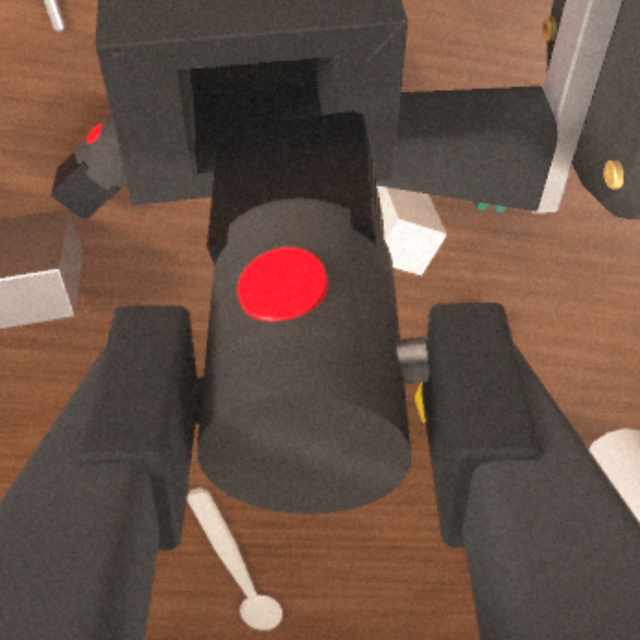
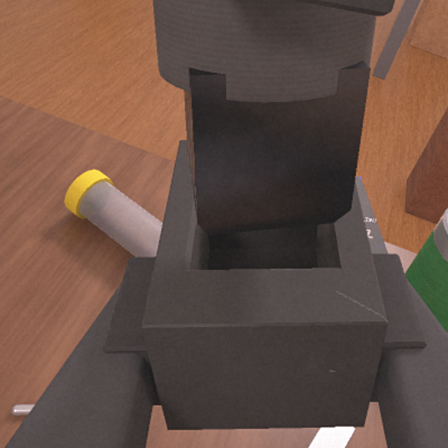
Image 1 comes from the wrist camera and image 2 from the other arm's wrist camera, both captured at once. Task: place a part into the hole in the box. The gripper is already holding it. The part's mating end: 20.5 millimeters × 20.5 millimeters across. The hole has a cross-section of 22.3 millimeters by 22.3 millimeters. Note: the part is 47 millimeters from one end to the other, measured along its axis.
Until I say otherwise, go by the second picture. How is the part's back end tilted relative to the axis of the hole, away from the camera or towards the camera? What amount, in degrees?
away, 7°
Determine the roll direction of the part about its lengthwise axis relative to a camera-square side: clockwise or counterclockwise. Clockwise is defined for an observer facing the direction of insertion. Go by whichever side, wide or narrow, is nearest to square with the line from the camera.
counterclockwise
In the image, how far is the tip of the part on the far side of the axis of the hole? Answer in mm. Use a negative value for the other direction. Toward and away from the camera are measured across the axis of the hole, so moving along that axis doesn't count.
-5.3
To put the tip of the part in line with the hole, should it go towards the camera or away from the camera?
away
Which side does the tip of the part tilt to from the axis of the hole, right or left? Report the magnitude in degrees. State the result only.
left, 2°
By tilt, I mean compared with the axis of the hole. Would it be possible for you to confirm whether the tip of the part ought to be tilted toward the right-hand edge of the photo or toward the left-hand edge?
It ought to be tilted toward the right-hand edge.
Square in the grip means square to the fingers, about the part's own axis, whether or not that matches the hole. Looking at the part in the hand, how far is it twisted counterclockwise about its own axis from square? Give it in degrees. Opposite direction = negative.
+10
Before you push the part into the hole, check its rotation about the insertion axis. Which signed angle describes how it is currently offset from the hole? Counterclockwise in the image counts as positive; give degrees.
+10°
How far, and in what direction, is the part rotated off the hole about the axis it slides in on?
10 degrees counterclockwise
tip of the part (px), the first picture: (304, 162)
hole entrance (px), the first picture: (262, 122)
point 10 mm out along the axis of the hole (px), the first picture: (268, 168)
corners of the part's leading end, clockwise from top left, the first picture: (233, 127), (353, 110), (369, 194), (260, 208)
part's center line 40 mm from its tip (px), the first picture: (304, 405)
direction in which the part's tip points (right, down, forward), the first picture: [-0.01, -0.70, 0.72]
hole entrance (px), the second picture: (262, 215)
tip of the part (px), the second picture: (261, 193)
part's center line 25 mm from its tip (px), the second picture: (266, 28)
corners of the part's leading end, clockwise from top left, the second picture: (198, 168), (302, 160), (334, 222), (209, 235)
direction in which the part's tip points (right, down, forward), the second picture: [-0.03, 0.85, 0.52]
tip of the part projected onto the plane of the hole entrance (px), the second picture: (262, 237)
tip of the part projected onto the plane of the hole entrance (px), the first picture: (296, 118)
